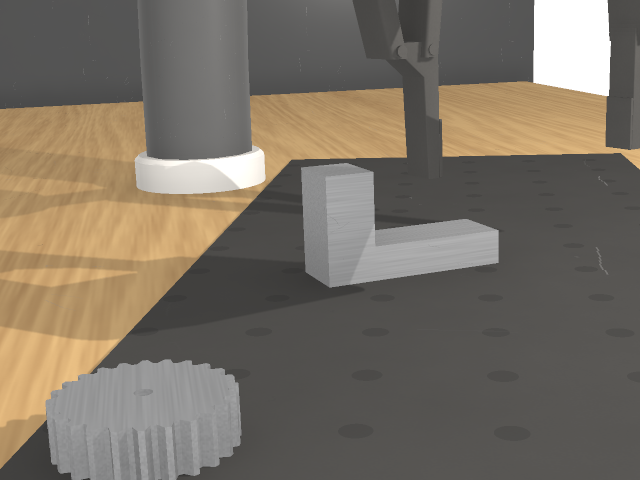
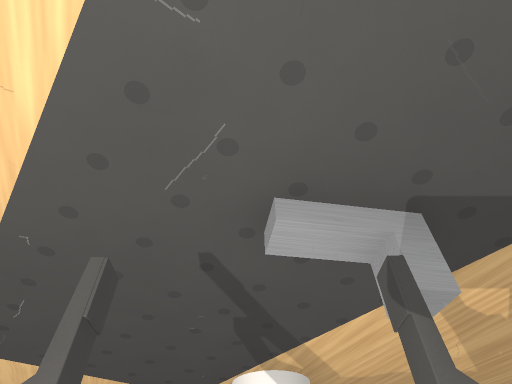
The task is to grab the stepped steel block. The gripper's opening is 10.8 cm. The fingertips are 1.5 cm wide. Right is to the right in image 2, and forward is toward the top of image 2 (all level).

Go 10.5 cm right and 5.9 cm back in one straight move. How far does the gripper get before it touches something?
About 1.6 cm
